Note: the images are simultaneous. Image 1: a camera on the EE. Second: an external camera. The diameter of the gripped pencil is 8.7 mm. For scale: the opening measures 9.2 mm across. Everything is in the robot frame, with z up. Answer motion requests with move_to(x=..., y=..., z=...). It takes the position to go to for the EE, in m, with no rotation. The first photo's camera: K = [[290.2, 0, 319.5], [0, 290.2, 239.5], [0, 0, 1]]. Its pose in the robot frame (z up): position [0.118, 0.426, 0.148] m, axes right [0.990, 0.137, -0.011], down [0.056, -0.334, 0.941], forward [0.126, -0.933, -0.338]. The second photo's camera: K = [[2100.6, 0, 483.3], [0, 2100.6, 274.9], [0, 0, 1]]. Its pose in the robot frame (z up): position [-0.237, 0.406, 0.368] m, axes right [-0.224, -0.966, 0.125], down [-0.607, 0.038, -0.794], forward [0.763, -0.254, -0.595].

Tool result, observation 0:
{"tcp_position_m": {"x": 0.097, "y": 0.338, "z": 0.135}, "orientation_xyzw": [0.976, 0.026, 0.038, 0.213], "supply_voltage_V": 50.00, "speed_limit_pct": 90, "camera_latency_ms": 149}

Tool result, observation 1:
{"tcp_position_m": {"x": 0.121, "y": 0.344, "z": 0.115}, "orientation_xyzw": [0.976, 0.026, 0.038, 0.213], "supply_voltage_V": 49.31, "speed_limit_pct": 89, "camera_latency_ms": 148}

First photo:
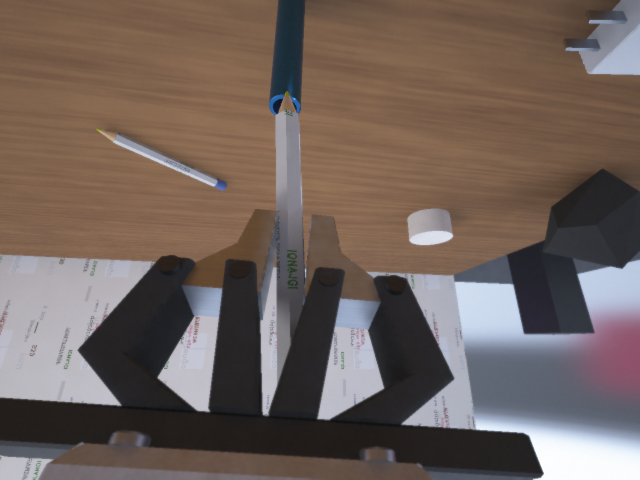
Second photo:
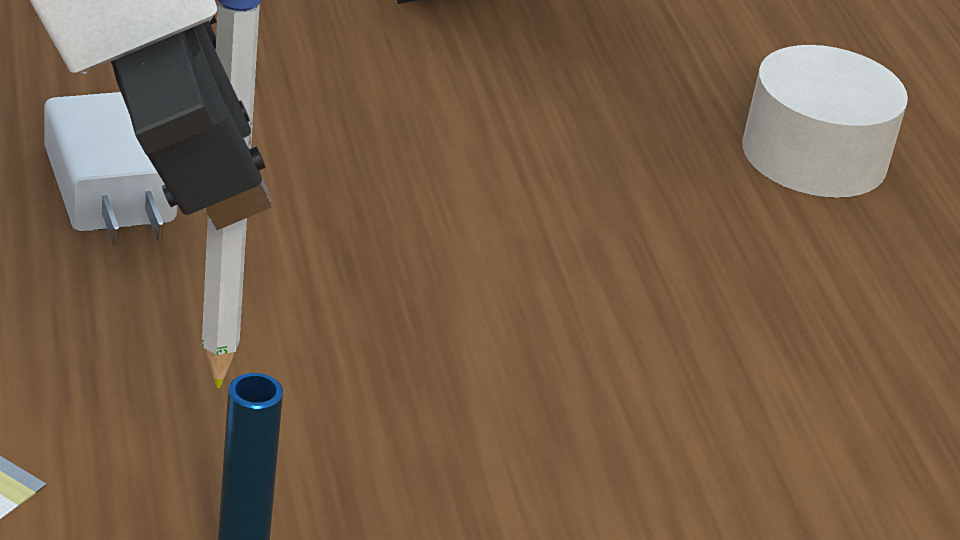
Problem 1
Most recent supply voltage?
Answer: 49.31 V
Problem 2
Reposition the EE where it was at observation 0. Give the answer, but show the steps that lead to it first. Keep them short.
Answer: Now at {"x": 0.121, "y": 0.344, "z": 0.115}
Move by {"x": -0.024, "y": -0.006, "z": 0.020}
x: 0.121 - 0.024 = 0.097
y: 0.344 - 0.006 = 0.338
z: 0.115 + 0.020 = 0.135
Final answer: move_to(x=0.097, y=0.338, z=0.135)
